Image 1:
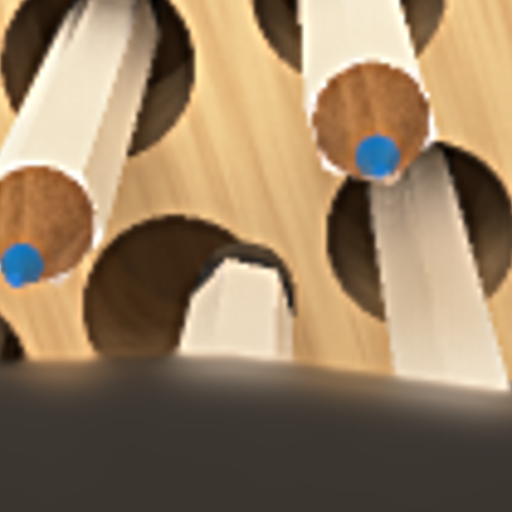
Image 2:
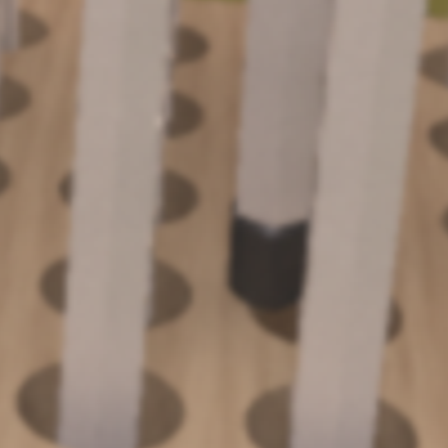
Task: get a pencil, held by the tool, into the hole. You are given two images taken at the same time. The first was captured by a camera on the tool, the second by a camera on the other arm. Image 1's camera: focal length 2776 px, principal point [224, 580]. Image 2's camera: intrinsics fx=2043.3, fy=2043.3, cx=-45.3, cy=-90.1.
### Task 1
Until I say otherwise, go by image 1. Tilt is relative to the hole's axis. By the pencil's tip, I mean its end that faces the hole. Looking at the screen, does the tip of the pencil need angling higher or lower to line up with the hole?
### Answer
Higher
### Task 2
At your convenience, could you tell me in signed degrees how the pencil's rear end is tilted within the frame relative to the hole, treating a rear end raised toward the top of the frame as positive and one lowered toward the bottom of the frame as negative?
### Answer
+6°
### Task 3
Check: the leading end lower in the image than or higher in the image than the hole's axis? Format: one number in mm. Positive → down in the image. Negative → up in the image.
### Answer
-2.0
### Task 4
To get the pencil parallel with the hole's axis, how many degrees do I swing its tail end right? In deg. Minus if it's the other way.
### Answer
0
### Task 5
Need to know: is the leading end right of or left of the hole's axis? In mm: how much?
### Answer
5.7 mm right
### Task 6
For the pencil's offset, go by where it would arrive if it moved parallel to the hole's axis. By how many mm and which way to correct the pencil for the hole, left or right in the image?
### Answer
5.7 mm left
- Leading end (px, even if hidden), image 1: [244, 290]
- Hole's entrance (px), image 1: [177, 308]
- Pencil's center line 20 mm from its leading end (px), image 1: [240, 326]
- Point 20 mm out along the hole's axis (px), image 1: [168, 371]
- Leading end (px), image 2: [266, 292]
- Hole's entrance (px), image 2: [324, 310]
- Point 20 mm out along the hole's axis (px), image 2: [344, 134]
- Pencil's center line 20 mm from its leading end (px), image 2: [278, 125]
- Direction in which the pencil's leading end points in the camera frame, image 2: [0.01, 0.90, 0.43]
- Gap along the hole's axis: 1.5 mm
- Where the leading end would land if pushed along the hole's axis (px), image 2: [265, 305]
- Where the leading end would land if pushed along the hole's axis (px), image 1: [245, 285]
